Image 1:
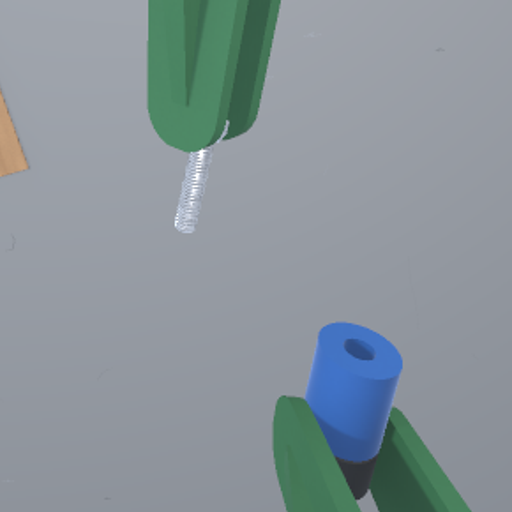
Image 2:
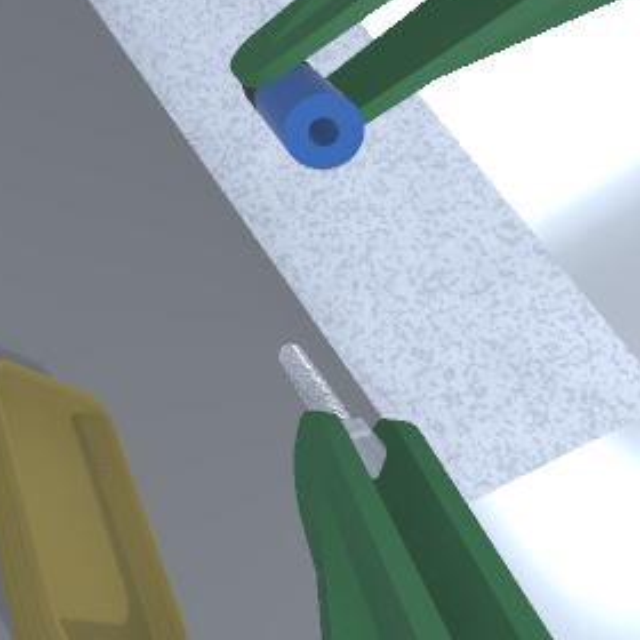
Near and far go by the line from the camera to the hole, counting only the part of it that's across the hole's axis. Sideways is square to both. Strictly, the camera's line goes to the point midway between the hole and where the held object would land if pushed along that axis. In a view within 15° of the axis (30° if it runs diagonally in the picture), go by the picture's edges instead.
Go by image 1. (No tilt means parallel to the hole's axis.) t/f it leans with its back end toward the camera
true
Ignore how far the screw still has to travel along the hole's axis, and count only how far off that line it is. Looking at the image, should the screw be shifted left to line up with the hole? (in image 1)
No
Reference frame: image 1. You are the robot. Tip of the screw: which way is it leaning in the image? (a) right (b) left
b
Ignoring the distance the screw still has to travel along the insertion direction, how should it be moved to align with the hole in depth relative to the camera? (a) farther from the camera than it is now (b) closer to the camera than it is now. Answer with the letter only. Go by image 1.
b
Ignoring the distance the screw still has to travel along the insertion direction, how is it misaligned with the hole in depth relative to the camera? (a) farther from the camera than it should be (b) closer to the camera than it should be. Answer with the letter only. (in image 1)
a
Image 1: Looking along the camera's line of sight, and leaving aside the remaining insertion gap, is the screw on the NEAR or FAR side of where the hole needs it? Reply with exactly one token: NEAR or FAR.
FAR
